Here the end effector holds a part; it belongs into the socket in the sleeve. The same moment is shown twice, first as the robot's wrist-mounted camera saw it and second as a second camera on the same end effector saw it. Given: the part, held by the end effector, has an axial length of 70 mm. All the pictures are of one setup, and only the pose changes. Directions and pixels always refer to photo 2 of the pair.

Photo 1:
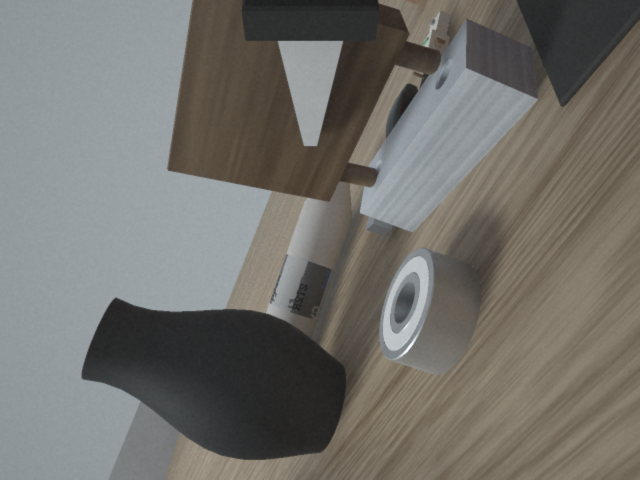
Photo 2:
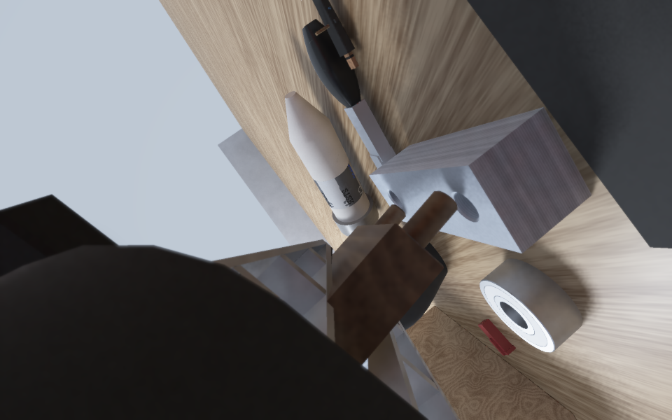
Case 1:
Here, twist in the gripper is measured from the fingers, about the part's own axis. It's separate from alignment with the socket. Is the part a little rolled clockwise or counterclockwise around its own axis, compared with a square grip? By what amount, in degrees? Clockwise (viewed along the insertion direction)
counterclockwise, 11 deg
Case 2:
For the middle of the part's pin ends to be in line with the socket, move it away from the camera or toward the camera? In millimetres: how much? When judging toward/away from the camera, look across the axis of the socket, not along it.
0.0 mm
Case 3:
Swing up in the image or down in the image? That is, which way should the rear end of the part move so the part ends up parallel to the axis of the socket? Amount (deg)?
up, 11 deg
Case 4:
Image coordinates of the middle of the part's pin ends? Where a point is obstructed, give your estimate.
[417, 205]
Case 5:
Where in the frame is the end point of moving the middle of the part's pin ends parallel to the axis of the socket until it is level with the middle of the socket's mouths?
[421, 202]
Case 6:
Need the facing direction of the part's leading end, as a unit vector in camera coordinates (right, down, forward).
[0.67, -0.74, 0.08]

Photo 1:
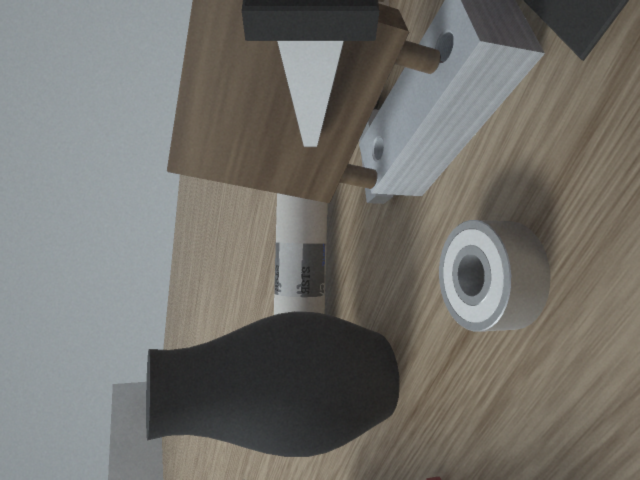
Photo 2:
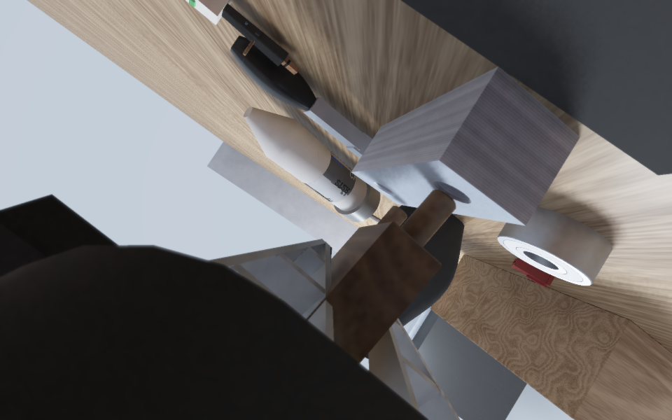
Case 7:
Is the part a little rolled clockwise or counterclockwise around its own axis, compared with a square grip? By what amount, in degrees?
counterclockwise, 12 deg
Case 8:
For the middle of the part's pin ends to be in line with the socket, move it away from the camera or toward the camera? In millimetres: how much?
toward, 6.2 mm
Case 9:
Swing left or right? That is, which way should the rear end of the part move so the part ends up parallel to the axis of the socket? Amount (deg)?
right, 8 deg
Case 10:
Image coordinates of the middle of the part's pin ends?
[418, 205]
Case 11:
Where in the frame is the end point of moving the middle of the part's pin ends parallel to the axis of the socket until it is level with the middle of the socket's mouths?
[420, 201]
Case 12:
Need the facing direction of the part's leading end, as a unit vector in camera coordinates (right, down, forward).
[0.67, -0.74, 0.08]

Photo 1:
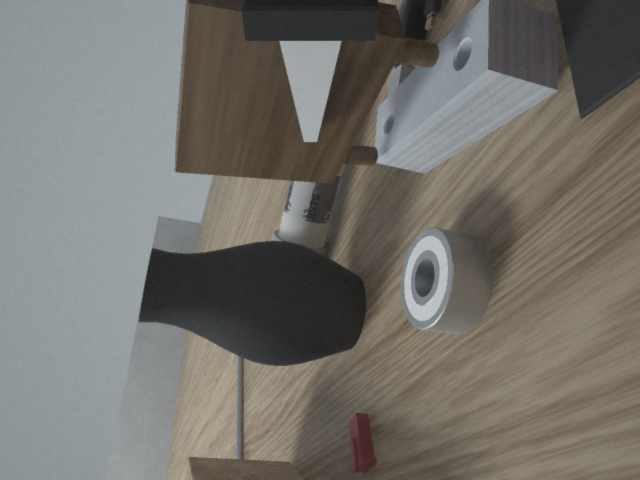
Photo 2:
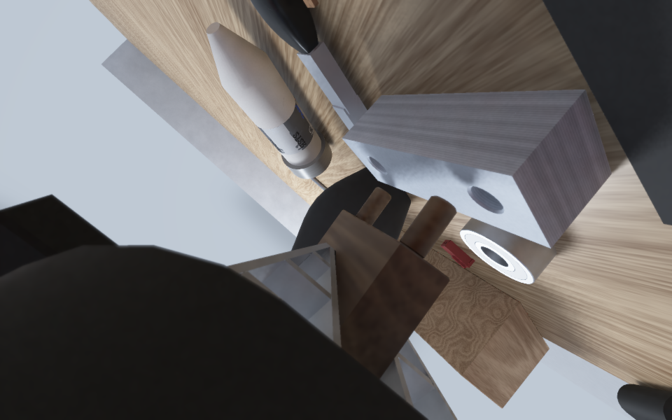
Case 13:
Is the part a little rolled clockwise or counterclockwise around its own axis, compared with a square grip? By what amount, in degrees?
0 deg
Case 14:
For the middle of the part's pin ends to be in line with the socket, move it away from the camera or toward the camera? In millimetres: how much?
toward, 7.6 mm
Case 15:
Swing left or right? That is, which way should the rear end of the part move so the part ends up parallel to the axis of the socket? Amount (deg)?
left, 6 deg
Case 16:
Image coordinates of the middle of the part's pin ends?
[408, 196]
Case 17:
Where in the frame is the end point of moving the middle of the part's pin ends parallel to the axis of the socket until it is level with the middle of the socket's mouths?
[416, 186]
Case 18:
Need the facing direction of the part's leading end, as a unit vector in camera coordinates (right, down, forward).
[0.59, -0.81, 0.01]

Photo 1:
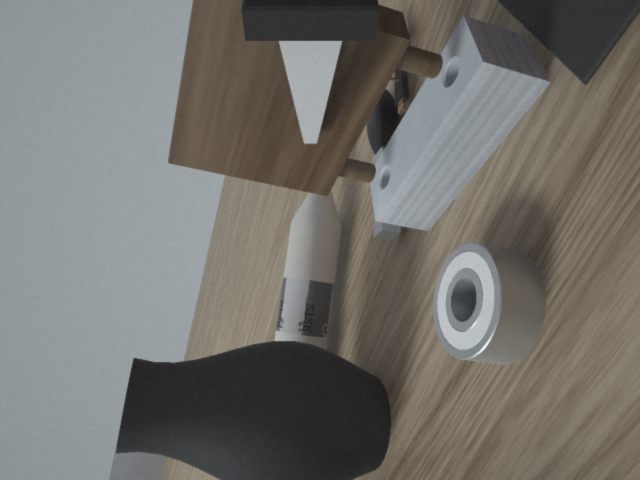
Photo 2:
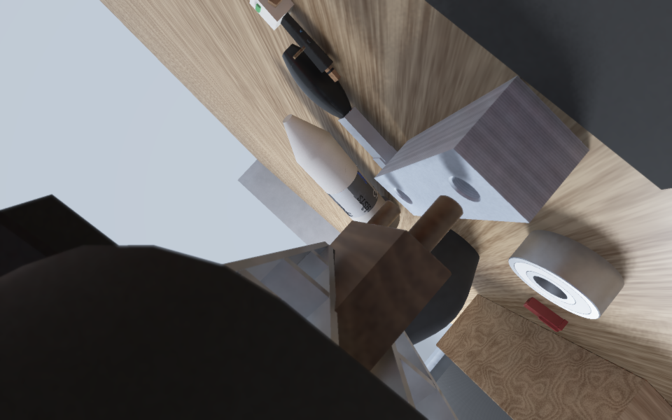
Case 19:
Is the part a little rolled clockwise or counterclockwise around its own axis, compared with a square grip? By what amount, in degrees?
counterclockwise, 6 deg
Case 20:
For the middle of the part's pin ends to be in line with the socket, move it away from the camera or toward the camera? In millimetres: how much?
away, 0.2 mm
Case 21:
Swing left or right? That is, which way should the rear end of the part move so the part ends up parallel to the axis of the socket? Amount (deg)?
0 deg
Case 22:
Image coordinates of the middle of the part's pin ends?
[417, 204]
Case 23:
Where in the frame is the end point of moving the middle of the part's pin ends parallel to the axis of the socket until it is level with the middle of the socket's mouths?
[427, 193]
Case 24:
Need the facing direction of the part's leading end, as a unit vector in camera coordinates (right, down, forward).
[0.67, -0.74, 0.09]
